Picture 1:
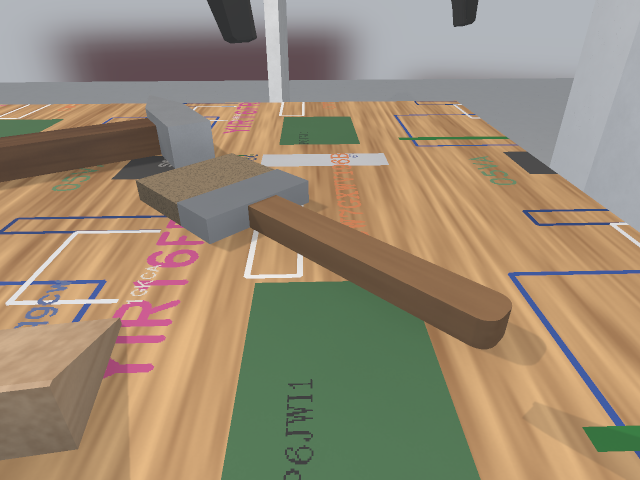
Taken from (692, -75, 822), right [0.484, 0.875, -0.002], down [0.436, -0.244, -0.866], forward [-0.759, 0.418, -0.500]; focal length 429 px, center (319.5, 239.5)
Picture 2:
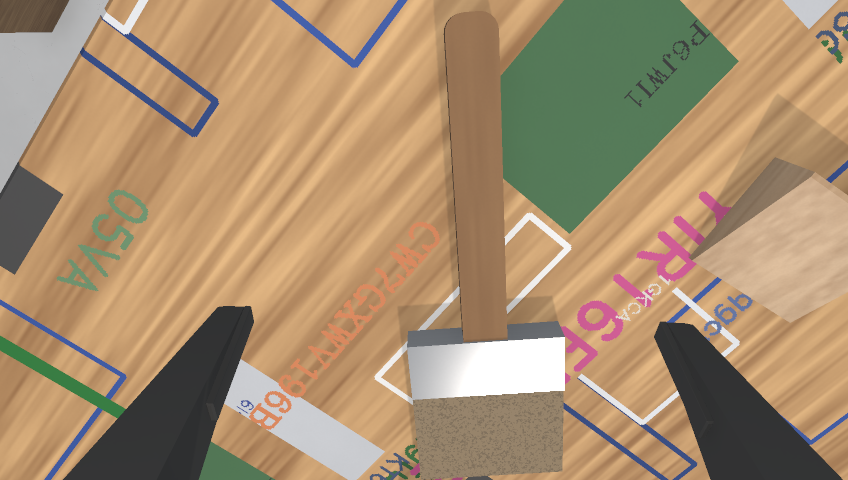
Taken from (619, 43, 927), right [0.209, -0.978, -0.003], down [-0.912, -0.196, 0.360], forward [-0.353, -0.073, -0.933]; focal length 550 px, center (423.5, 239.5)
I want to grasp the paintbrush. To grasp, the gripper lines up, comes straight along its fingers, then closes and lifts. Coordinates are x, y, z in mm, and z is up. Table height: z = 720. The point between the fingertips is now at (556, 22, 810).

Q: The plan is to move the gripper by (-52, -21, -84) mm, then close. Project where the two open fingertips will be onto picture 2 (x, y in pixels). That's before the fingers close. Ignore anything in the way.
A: (349, 332) and (581, 341)

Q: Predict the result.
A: It's held firmly, and lifts cleanly.
